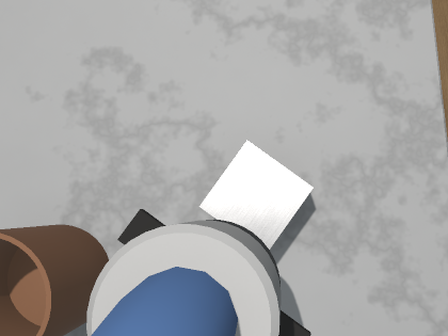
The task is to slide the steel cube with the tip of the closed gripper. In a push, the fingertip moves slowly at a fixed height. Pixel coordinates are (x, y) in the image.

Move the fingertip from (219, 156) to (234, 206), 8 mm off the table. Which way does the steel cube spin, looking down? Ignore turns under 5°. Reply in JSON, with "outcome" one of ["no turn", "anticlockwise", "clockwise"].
{"outcome": "anticlockwise"}

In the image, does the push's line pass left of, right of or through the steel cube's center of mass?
Left of it

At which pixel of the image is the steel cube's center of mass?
(258, 197)
